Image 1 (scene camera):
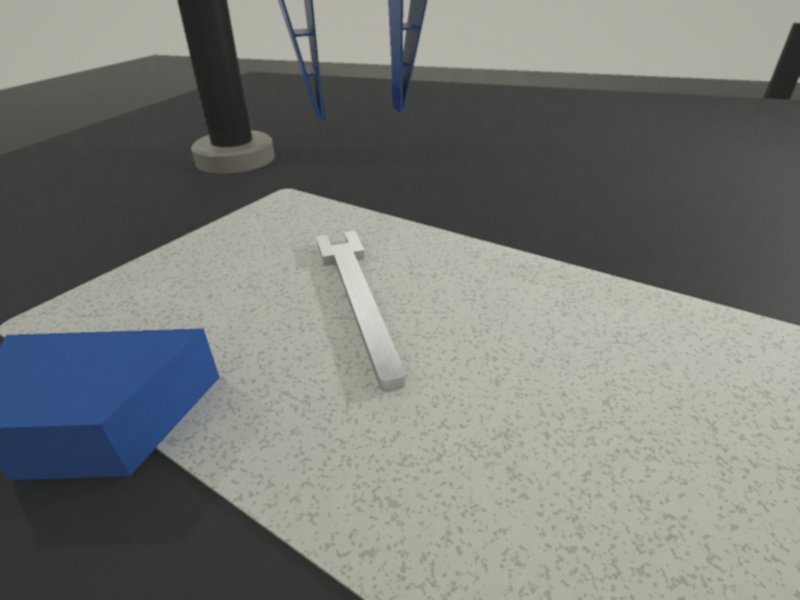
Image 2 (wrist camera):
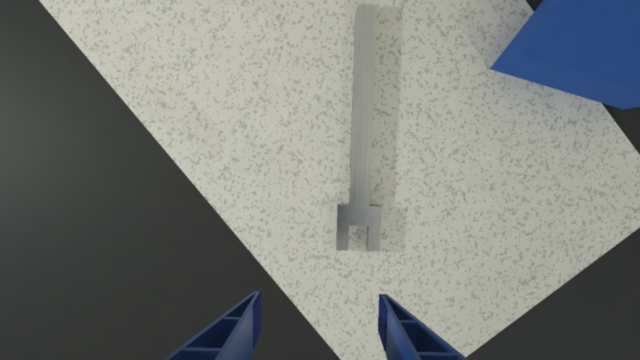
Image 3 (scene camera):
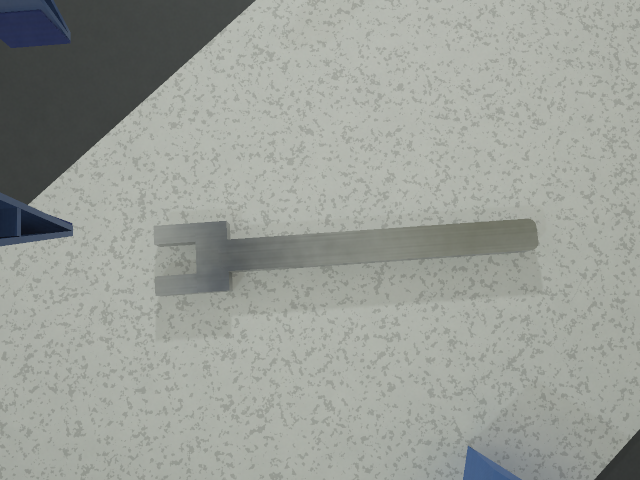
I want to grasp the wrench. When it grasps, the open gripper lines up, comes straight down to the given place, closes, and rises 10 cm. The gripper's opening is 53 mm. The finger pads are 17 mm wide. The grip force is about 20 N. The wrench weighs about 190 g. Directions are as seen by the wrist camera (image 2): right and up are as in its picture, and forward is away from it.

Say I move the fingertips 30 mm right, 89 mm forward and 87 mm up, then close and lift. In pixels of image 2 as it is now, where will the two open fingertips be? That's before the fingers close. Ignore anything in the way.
[325, 141] and [398, 142]

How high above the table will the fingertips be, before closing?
3 mm

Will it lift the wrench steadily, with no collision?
Yes.

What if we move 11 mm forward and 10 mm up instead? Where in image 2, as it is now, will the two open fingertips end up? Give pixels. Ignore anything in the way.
[265, 281] and [374, 283]

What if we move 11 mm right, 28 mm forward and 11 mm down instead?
[291, 309] and [389, 311]

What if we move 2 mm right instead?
[265, 310] and [382, 312]

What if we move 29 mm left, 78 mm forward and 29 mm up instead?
[239, 223] and [316, 224]
